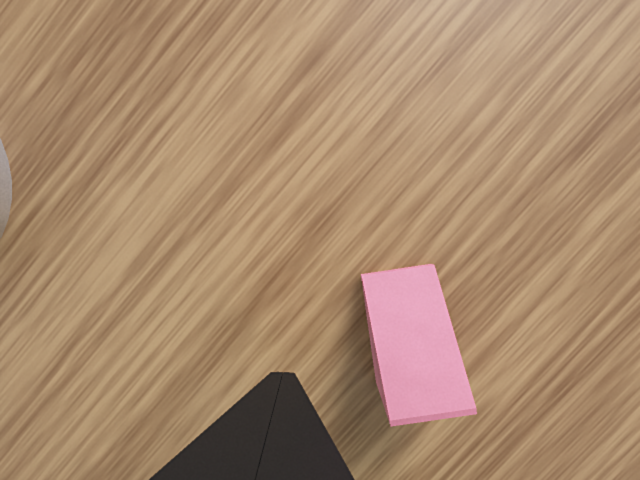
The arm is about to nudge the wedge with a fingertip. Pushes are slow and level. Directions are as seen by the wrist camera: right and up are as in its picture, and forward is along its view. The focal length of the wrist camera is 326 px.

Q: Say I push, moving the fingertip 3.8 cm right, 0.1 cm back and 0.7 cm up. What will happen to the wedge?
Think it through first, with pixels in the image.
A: The push goes from (283, 379) to (392, 358).
In the image, it goes mostly right.
The center of mass is at (411, 348). Projected to the push's height, it's at (416, 354).
The push's line passes through the center of mass.
Pushing right, through the center of mass, slides it with almost no turn.
Answer: It slides along with almost no turn.
